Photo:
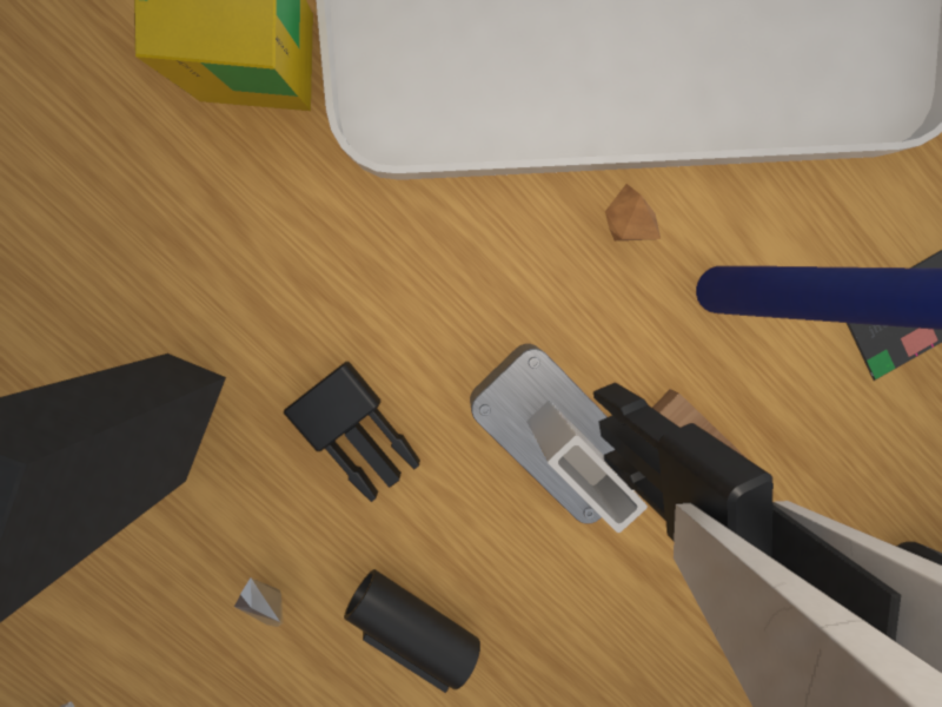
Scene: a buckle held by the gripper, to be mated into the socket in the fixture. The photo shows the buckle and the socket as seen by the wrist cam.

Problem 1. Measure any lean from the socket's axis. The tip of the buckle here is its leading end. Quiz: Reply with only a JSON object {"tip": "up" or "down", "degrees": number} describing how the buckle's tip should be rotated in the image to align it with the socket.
{"tip": "down", "degrees": 12}

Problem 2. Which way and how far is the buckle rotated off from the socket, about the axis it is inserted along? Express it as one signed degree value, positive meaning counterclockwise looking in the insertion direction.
-27°

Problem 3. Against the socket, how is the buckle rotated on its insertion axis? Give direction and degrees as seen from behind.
Clockwise 27°

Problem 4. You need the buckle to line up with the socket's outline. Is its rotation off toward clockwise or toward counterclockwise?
It's off toward clockwise.

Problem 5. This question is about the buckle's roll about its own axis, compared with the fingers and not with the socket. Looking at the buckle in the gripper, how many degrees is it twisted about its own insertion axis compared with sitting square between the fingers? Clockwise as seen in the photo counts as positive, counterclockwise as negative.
-14°

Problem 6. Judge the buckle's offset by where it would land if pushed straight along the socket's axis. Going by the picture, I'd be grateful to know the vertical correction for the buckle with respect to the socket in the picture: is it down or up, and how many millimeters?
Down, 20 mm

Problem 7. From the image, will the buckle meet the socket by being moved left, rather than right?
Yes

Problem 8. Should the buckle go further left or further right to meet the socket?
left

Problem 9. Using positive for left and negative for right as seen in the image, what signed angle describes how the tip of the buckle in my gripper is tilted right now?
17°
